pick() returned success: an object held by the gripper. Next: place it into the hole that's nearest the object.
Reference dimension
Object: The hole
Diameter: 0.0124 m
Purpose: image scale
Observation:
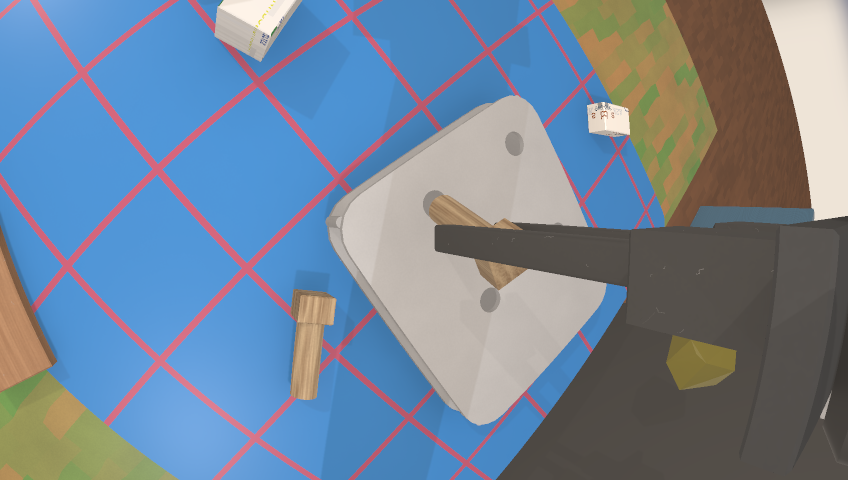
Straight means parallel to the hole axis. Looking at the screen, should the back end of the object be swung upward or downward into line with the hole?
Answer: upward
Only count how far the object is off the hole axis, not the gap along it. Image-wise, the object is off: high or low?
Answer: Low
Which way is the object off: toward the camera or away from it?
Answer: Toward the camera, 4.8 mm.
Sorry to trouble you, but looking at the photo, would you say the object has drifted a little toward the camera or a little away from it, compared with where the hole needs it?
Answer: toward
